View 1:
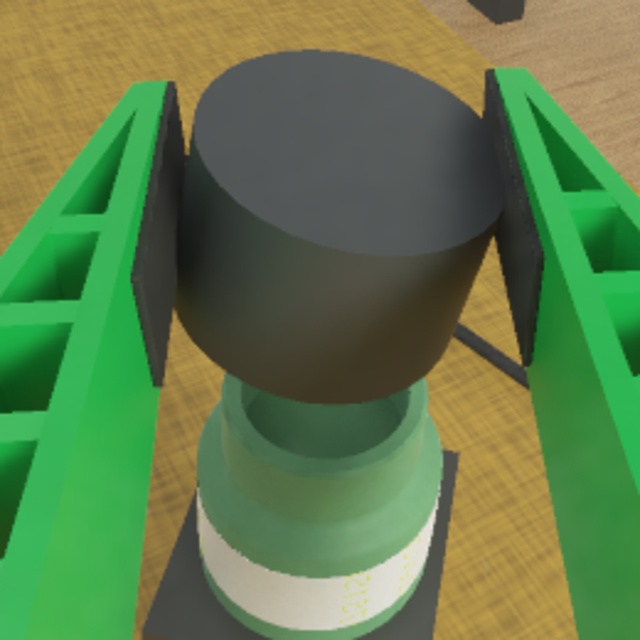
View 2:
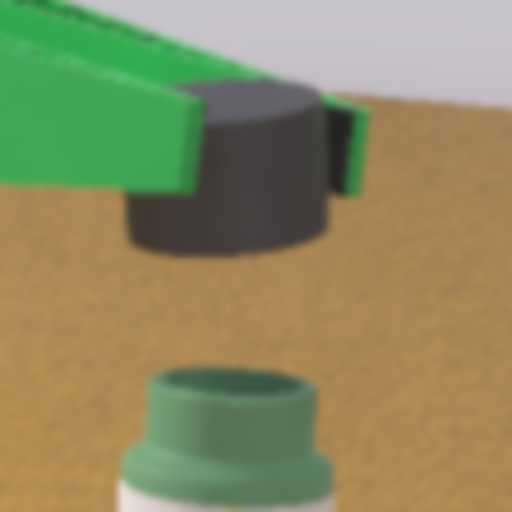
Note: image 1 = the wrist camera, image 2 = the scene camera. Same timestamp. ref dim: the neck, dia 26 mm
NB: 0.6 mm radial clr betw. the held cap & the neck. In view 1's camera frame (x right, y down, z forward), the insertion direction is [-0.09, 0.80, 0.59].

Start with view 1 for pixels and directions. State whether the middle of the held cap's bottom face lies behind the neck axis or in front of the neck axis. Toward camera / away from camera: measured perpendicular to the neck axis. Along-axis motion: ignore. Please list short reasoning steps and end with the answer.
View 1: bottom at (315, 288), neck at (326, 387)
View 2: bottom at (229, 232), neck at (233, 382)
Let g be the gap along the axis, d the offset away from view 1's camera, and s the offset to the right in view 1
s ≈ -2.0 mm
In view 1 it looks 10.4 mm out along the axis: 0.64 g + 0.77 d + 0.01 s = 10.4
In view 2 it looks 22.7 mm out along the axis: 0.98 g - 0.14 d - 0.13 s = 22.7
Solving: g = 22.2 mm, d = -4.9 mm
So: in front
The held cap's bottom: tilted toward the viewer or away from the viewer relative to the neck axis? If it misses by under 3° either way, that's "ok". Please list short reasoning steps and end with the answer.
If it were straight, the held cap would be seen about 45° from end-on
It's seen about 45° from end-on
Its back end leans 45 - 45 = 0°
So: ok
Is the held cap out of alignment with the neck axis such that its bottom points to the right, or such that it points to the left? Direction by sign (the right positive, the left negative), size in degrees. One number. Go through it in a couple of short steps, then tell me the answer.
Bottom at (315, 288)
20 mm back along its center line: (355, 146)
If it were straight, that would be at (324, 141)
The difference has a component of 31.3 px to the right
At about 10.29 px/mm, that's 31.3 / 10.29 = 3.0 mm
Its back end leans asin(3.0 / 20) = 9° that way, so its bottom points to the left
So: -9
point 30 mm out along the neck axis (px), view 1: (339, 204)
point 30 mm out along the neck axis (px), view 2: (244, 187)
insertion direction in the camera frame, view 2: [-0.06, 0.99, 0.12]
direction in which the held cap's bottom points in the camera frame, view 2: [0.06, 0.97, 0.22]
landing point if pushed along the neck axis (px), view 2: (221, 375)
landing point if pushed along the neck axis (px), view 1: (307, 419)
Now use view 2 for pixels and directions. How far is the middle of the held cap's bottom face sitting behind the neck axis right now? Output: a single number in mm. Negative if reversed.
5.1
